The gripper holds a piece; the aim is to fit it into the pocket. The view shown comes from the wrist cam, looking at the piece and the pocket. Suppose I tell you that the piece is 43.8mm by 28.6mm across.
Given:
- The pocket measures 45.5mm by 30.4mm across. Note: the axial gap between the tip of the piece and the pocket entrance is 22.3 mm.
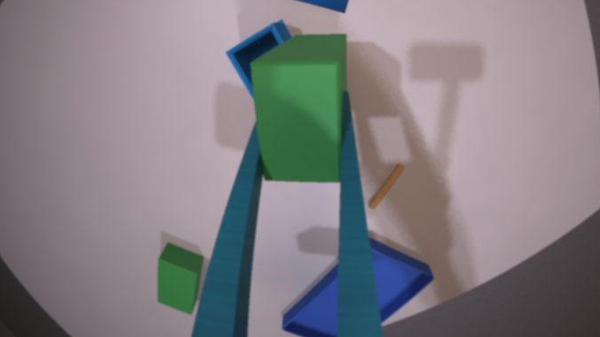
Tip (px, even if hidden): (322, 71)
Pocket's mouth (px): (268, 72)
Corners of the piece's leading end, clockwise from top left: (298, 36), (345, 35), (345, 104), (301, 104)
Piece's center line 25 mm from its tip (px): (317, 81)
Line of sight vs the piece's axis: 14°
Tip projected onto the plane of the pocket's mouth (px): (322, 65)

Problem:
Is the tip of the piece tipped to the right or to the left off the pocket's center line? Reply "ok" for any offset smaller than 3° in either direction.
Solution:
Right

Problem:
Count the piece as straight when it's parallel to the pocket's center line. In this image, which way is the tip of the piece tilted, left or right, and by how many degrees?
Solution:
Right, 6 degrees

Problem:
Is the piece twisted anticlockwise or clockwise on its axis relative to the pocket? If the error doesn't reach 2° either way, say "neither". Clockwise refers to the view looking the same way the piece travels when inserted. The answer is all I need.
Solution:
Clockwise

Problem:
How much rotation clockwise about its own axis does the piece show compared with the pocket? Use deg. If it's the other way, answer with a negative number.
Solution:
+28

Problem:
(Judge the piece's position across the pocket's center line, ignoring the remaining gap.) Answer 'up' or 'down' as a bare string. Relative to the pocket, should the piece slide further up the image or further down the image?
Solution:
down

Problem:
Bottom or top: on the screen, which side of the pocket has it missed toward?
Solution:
top

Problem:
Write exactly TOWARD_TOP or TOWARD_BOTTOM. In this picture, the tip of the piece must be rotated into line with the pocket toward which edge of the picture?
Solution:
TOWARD_BOTTOM
